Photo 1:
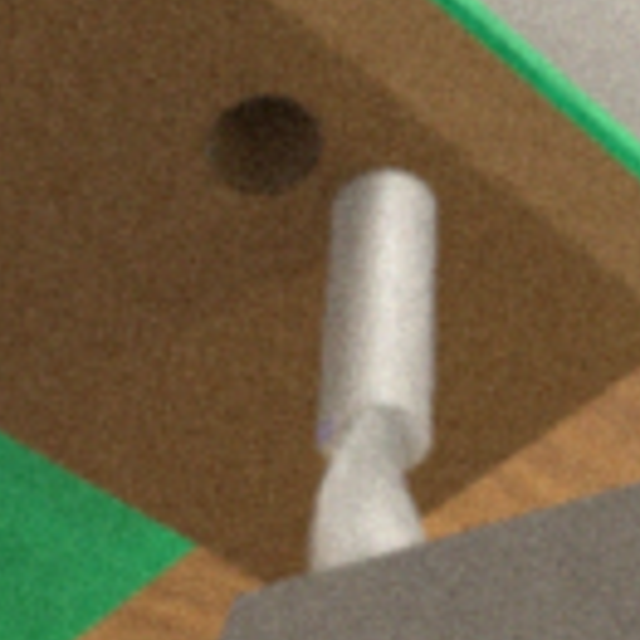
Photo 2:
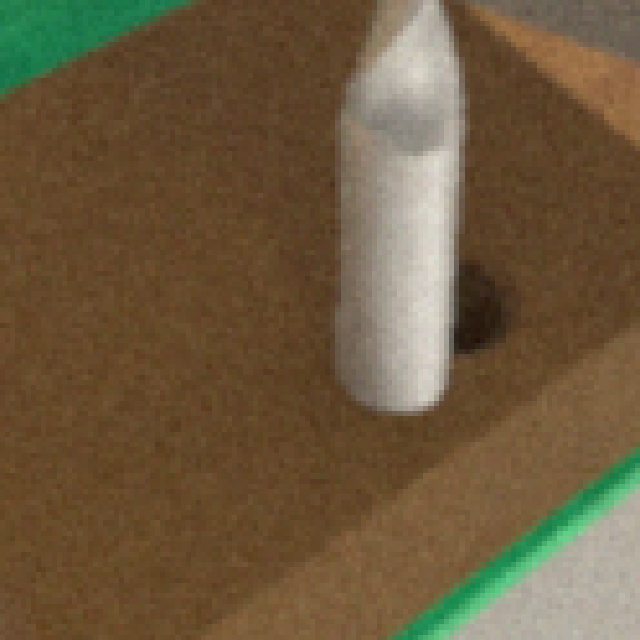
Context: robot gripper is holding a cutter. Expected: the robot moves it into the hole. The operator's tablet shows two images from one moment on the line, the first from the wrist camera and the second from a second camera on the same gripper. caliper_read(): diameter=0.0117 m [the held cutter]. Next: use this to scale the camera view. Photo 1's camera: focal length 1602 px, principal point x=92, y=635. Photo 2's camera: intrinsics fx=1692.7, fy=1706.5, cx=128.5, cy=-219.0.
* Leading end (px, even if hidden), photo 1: x=384, y=205
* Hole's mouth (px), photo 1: x=264, y=154
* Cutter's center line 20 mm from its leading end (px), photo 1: x=378, y=326
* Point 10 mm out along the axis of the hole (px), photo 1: x=267, y=206
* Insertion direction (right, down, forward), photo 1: [0.04, -0.78, 0.63]
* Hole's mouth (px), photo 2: x=450, y=296
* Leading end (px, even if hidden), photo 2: x=392, y=375
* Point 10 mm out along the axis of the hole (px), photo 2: x=461, y=241
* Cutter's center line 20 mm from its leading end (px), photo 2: x=397, y=240
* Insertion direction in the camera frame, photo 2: [0.00, 0.80, 0.59]
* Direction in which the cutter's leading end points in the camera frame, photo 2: [0.05, 0.87, 0.49]
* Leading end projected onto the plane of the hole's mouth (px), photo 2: x=390, y=391
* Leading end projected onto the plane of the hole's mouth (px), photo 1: x=382, y=190
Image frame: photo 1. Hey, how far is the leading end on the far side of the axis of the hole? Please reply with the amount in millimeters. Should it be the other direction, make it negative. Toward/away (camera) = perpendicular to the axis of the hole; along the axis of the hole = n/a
+7
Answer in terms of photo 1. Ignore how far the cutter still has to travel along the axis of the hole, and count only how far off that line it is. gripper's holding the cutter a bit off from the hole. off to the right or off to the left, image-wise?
to the right
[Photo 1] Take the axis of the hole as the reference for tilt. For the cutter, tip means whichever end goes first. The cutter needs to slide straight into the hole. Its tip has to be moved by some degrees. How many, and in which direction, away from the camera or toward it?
4 degrees, away from the camera.
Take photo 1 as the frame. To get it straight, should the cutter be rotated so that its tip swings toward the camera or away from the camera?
Away from the camera
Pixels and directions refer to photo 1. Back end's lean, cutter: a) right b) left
b
